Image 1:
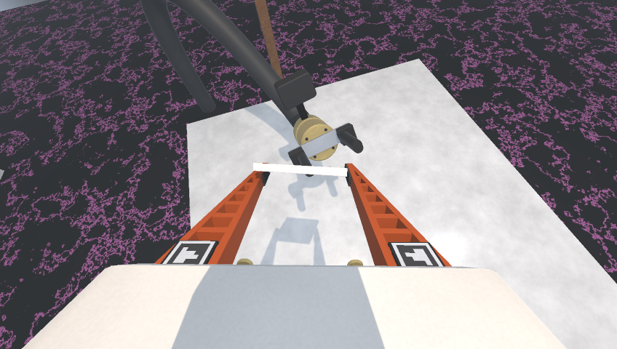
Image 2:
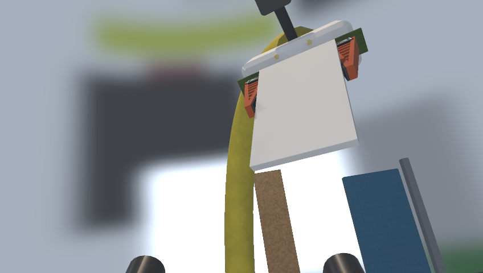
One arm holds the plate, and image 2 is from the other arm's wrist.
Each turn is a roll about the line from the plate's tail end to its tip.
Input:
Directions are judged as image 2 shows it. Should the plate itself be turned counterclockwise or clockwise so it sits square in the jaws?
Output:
clockwise

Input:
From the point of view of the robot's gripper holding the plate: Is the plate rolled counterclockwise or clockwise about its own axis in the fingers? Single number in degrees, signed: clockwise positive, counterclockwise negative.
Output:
3

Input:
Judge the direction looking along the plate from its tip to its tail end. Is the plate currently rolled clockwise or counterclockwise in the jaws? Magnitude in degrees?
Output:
3° counterclockwise

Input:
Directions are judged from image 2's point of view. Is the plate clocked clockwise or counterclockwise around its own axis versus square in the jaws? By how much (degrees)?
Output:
3° counterclockwise

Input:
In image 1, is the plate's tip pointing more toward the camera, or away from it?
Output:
away
